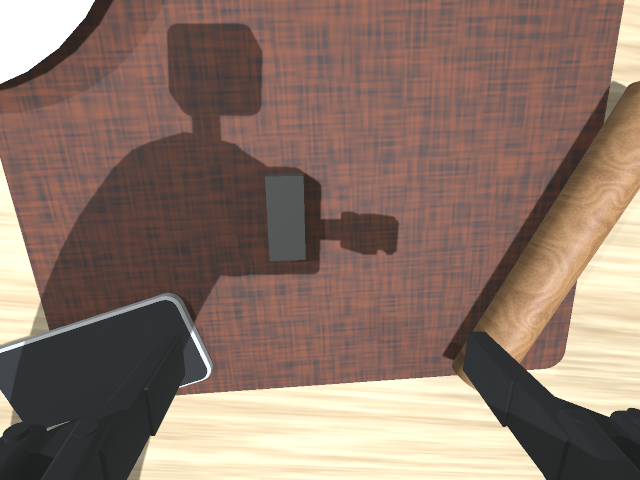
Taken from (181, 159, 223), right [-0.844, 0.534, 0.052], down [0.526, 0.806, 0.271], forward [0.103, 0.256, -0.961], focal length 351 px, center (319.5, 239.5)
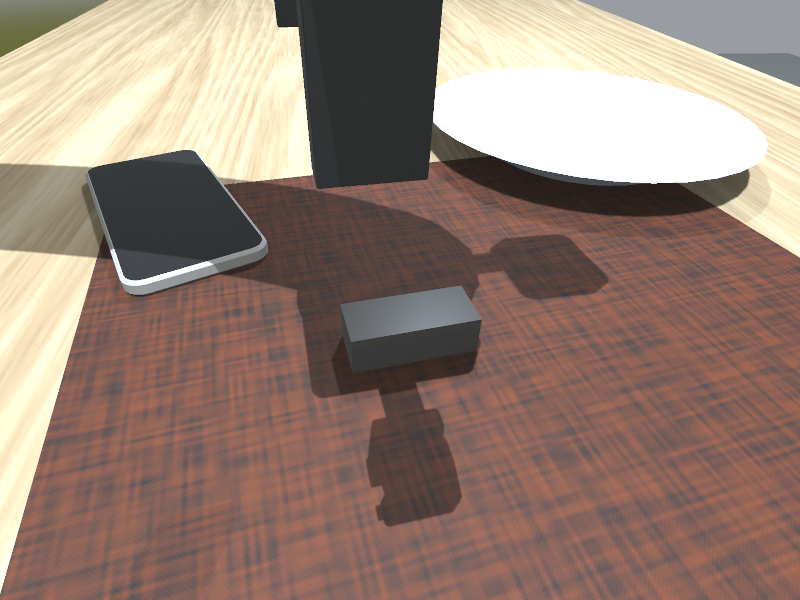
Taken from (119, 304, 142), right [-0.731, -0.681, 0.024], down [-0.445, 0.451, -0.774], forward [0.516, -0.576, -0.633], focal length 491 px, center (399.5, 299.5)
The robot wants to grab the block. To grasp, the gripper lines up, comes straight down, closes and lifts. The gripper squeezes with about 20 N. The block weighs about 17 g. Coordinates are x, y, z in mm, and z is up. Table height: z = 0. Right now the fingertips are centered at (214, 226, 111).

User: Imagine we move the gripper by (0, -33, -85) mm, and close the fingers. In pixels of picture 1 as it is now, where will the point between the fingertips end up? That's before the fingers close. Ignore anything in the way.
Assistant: (285, 225)

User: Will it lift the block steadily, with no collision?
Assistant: No.
